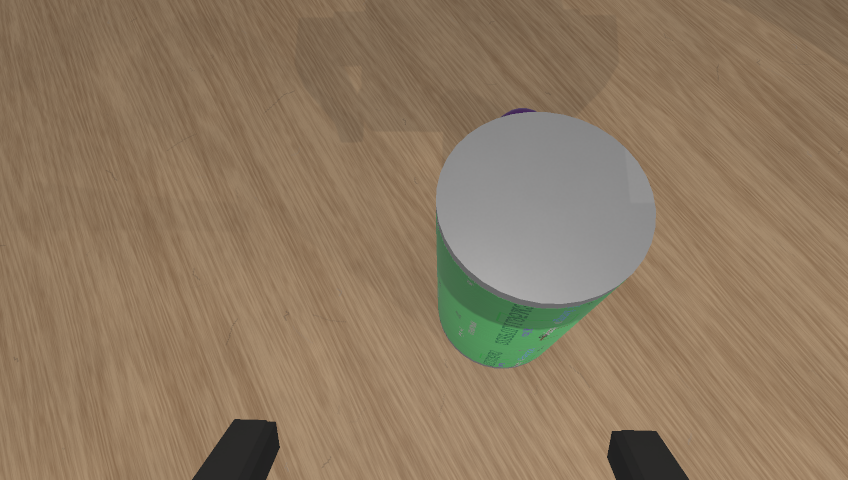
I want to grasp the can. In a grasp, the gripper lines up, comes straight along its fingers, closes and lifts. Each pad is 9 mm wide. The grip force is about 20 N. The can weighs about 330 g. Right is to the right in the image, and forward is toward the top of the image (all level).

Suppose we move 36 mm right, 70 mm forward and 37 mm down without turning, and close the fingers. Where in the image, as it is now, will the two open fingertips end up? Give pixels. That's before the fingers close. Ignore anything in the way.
[419, 246] and [642, 249]

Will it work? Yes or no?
Yes

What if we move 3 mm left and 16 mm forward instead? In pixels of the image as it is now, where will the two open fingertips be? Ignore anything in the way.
[276, 372] and [589, 380]

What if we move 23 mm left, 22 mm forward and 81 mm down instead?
[291, 383] and [487, 388]

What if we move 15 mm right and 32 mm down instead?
[353, 435] and [621, 443]
